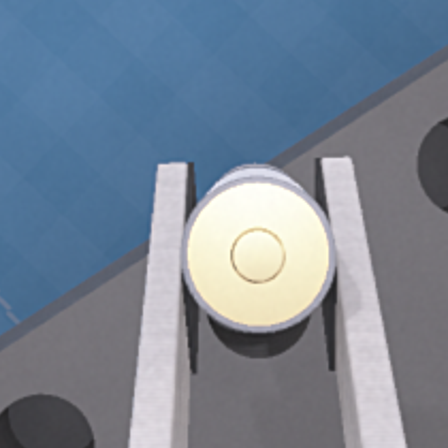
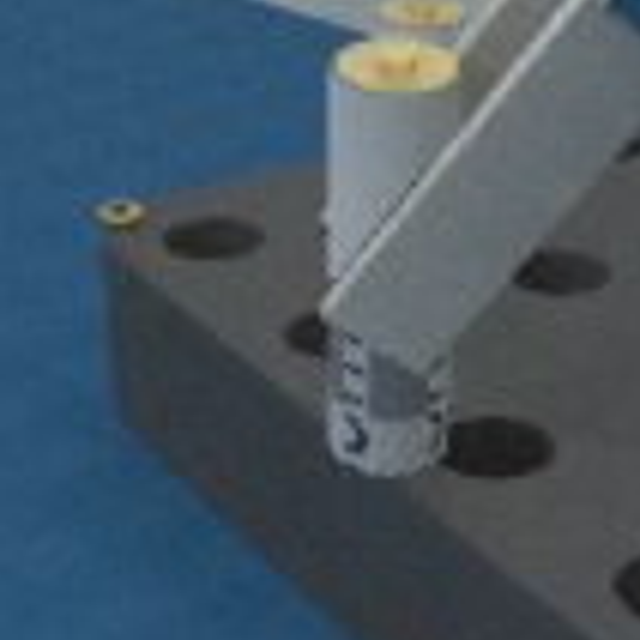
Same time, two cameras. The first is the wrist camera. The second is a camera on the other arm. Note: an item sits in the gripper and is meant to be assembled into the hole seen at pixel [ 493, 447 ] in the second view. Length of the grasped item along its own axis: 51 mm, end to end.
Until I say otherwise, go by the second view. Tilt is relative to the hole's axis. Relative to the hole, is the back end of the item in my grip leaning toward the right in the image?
Yes
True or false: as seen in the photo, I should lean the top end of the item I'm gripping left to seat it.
True
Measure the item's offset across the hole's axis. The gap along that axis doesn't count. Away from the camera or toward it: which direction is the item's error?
Toward the camera.
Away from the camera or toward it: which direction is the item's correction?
Away from the camera.
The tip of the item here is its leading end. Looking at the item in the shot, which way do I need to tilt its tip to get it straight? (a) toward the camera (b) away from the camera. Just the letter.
a
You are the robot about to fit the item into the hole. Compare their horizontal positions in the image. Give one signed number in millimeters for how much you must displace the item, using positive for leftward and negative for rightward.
-13 mm
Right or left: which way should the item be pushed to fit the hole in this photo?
It should be pushed to the right.
